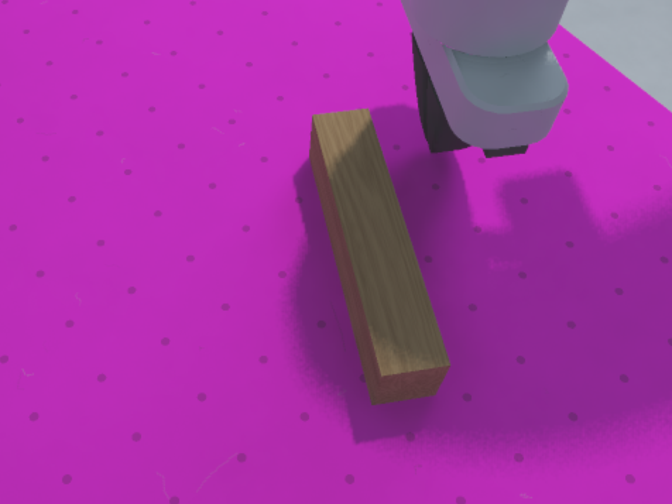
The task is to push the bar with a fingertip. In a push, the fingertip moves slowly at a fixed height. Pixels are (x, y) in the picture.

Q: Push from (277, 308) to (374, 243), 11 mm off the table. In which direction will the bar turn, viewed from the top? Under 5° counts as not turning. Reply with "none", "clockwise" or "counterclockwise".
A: none
